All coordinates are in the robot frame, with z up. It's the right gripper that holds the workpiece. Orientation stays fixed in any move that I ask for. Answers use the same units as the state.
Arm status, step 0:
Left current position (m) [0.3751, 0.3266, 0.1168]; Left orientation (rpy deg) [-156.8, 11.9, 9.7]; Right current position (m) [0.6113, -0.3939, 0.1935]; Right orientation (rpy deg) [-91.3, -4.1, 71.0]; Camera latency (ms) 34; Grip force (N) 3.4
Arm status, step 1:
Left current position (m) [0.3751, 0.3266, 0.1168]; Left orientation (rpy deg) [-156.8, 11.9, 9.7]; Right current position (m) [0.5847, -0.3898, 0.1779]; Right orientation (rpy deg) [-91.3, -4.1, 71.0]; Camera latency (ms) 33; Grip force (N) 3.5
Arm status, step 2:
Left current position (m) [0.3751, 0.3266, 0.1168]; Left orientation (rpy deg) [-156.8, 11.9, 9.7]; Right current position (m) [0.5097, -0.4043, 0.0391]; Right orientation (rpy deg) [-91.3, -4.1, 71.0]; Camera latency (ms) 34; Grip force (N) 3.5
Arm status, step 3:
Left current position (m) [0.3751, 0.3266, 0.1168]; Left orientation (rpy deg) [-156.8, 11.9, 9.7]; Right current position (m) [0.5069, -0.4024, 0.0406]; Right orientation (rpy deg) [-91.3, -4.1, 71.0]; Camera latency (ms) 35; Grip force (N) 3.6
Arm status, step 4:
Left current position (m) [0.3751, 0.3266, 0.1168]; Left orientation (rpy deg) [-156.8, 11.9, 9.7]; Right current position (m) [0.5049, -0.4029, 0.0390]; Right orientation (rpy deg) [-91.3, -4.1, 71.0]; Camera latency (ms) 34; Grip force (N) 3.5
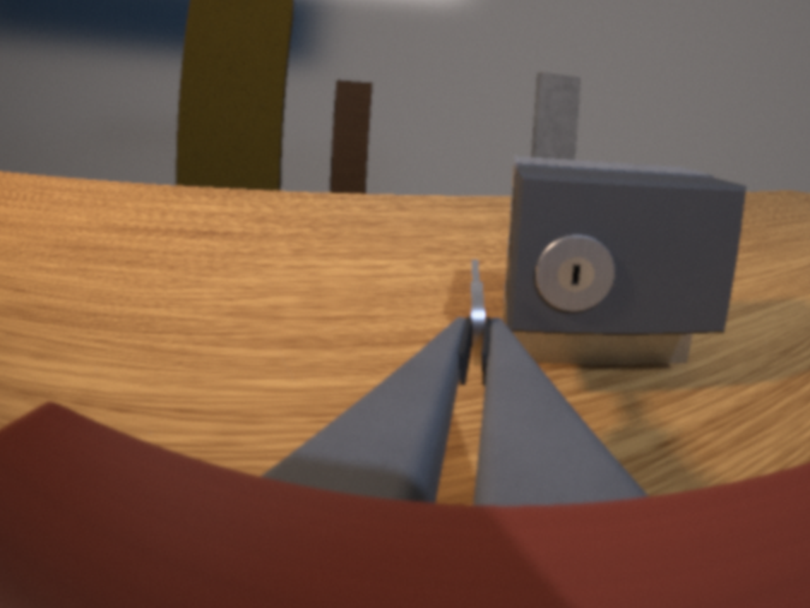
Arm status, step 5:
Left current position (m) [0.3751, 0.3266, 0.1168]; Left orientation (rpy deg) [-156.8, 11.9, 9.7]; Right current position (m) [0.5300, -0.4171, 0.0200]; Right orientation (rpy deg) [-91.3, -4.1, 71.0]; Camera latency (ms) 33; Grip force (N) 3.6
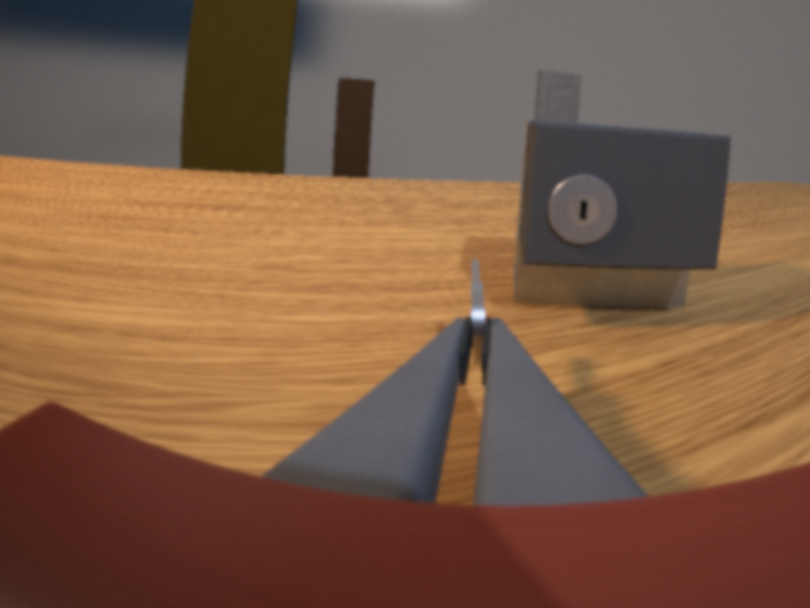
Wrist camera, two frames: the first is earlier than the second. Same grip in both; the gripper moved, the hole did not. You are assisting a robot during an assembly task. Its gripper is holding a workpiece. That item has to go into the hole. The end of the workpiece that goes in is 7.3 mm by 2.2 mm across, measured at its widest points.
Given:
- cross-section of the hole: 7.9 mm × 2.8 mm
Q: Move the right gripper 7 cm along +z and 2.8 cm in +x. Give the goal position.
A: [0.5580, -0.4171, 0.0900]

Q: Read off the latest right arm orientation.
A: [-91.3, -4.1, 71.0]
